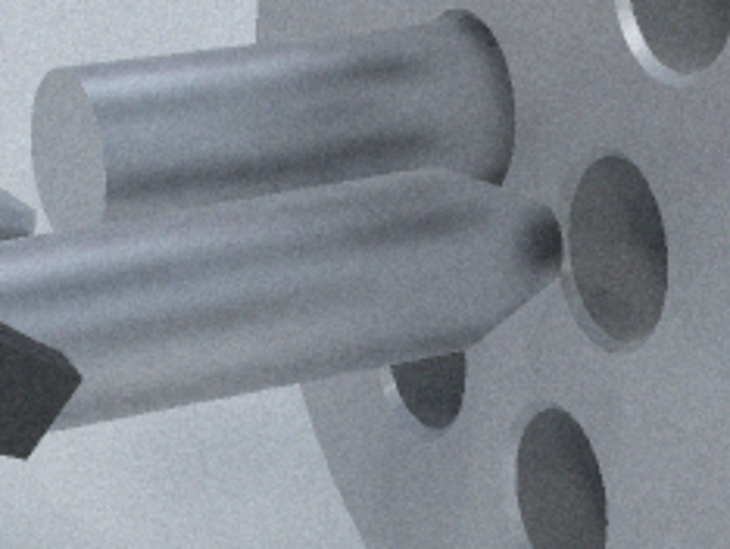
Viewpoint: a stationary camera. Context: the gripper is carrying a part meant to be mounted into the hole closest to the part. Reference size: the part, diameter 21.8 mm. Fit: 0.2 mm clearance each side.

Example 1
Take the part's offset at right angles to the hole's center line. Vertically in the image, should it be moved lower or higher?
Lower

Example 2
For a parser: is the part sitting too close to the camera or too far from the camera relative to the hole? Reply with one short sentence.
It is too far from the camera.

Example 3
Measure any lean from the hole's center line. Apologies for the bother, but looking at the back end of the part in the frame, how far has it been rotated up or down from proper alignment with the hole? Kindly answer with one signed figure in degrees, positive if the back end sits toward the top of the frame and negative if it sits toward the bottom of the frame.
-1.7°

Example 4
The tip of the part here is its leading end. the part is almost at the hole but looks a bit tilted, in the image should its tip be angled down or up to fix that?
its tip should be angled down.
